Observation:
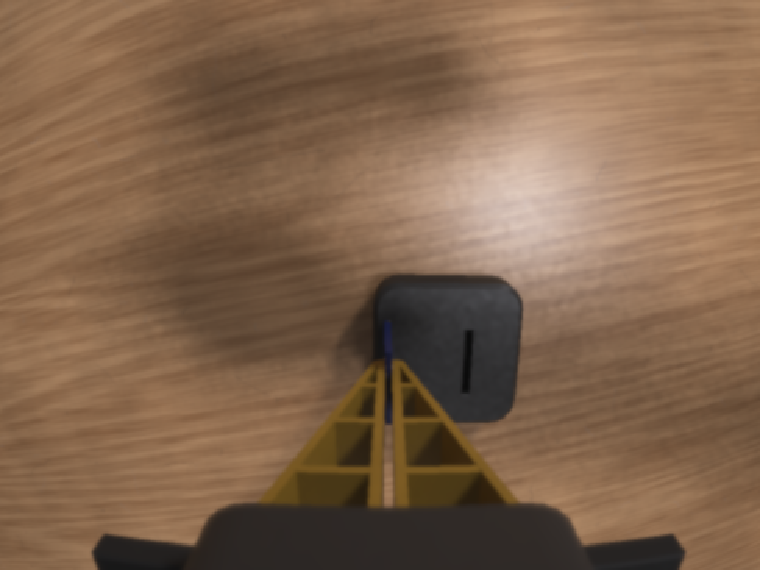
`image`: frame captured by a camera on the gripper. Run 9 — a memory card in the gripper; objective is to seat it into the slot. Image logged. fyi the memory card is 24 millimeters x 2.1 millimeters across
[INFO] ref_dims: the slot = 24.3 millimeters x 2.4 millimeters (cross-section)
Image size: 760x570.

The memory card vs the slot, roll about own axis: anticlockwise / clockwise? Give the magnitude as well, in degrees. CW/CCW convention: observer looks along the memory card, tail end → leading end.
Anticlockwise, 0.8°
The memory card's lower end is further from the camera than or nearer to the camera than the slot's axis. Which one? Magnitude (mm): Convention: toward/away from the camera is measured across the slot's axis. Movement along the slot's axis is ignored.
Nearer, 10 mm
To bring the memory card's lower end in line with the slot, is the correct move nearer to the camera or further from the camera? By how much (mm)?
Further, 10 mm
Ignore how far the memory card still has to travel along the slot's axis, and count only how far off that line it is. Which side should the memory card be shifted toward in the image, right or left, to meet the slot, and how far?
Right, 27 mm
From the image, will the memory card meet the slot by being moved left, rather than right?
No
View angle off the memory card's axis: 19.9°
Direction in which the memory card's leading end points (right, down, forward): [-0.02, -0.24, 0.97]
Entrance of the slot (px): (467, 363)
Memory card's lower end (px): (387, 352)
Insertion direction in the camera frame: [-0.01, -0.25, 0.97]
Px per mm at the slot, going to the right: 2.8
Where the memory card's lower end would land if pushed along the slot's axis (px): (387, 352)
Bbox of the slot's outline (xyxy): [461, 330, 472, 394]
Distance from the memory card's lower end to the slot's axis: 29 mm
